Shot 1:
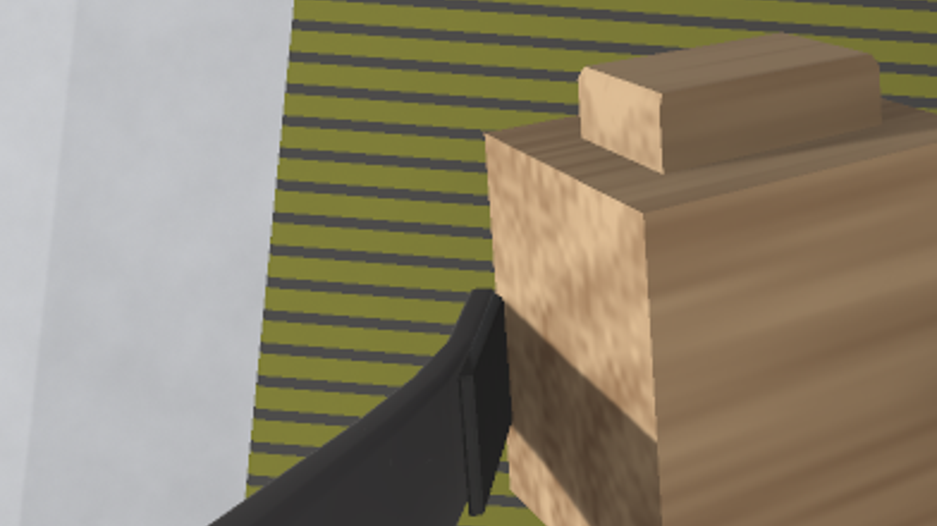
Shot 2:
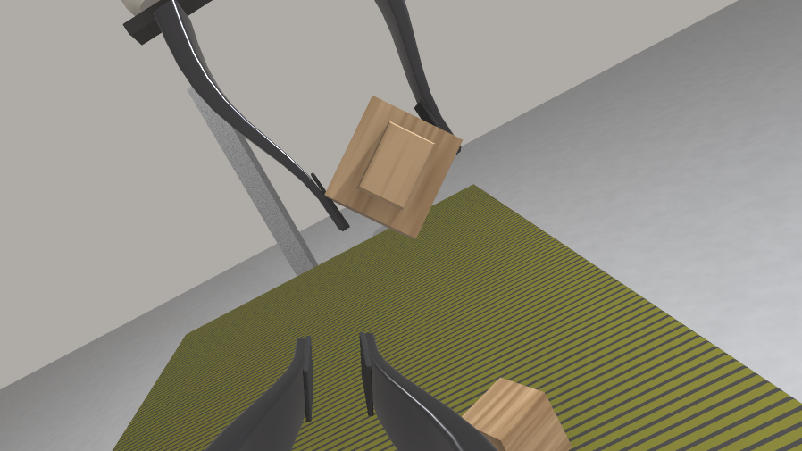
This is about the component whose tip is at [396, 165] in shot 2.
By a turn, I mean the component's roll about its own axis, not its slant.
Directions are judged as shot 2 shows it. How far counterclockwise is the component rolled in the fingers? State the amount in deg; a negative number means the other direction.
30
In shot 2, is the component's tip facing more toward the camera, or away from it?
Toward
